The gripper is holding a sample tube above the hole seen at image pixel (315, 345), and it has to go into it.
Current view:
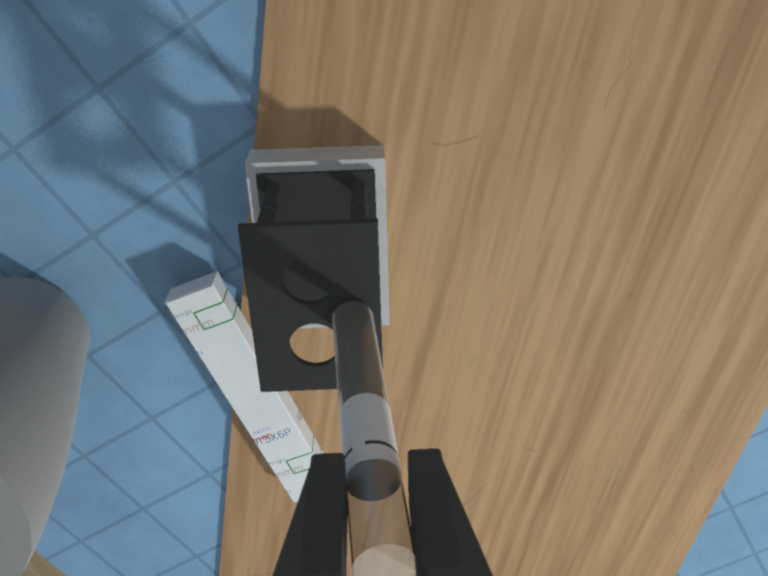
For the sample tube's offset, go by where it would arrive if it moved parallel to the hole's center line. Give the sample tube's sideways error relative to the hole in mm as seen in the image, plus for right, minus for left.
+10.7 mm
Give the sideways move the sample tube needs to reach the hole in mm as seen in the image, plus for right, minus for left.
-10.7 mm
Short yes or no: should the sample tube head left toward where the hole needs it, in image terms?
Yes
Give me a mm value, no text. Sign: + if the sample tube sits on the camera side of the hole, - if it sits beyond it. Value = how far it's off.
11.1
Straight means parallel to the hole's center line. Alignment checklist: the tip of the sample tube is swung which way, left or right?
left
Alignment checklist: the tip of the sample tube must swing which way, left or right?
right
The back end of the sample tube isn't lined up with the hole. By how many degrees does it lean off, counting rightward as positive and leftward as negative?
+4°
